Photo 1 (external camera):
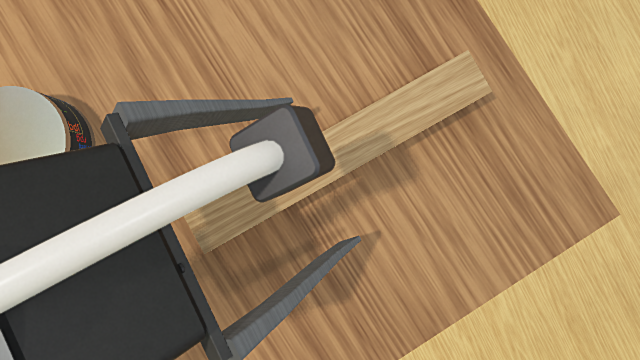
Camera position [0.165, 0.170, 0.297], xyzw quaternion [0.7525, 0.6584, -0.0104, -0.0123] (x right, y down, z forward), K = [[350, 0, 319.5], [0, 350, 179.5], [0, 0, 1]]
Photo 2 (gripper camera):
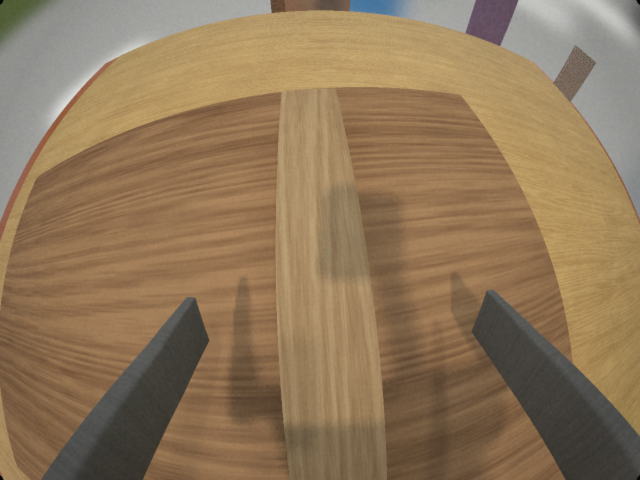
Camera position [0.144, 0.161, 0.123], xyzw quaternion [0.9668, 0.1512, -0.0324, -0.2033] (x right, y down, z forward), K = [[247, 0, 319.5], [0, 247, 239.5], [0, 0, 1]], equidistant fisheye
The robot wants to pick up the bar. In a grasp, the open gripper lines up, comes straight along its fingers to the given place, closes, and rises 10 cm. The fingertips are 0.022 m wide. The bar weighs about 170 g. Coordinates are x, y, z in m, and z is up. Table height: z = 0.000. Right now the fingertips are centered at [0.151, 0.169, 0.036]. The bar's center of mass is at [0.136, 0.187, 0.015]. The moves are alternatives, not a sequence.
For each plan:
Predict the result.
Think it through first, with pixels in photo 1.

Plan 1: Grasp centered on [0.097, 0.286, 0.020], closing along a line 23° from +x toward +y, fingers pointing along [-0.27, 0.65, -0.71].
Open fingertips: [418, 30] and [487, 146]
Their height above the table: 0.020 m
Way in: clear.
The fingers overlap it by 0.024 m from their tips.
Width at the pads: 0.037 m
Once gripped, the pads press on it head-on.
Weight: about 170 g
Center of mass: [336, 153]
The pads can hold that.
Answer: It's held firmly, and lifts cleanly.

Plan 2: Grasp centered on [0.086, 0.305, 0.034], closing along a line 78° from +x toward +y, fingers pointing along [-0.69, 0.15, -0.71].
Open fingertips: [412, 58] and [554, 70]
Their height above the table: 0.034 m
Way in: clear.
The fingers overlap it by 0.005 m from their tips.
They meet a corner or a slope.
That's too steep for friction to hold.
Answer: It slips out of the fingers as they lift.
